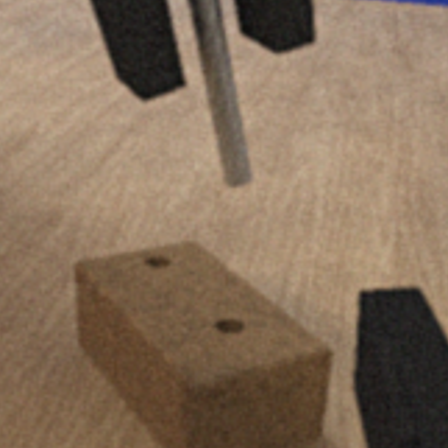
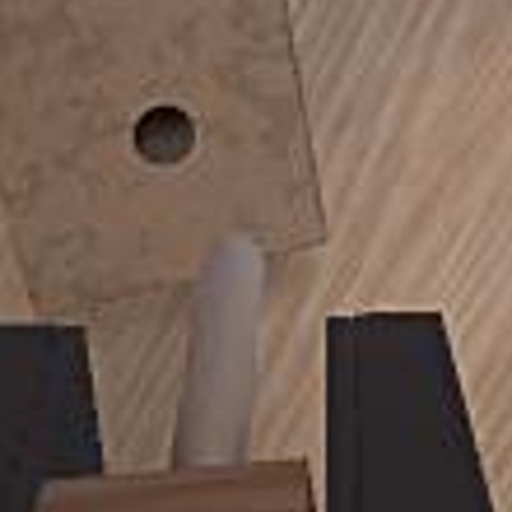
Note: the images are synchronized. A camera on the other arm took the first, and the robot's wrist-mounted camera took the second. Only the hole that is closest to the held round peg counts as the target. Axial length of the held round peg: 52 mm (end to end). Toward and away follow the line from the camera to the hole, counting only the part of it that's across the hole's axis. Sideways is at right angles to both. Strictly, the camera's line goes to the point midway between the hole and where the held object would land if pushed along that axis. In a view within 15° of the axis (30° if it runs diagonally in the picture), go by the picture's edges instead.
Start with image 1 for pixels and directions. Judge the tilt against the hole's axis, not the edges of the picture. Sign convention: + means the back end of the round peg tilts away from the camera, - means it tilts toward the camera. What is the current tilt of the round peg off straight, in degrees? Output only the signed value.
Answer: -8.7
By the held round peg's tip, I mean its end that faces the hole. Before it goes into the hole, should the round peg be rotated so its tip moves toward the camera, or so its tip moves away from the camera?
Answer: It should be rotated so its tip moves toward the camera.
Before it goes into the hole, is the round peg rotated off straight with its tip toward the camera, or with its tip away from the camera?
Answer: It's rotated with its tip away from the camera.
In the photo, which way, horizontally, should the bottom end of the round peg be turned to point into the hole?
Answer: Left
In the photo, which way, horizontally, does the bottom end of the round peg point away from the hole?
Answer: Right
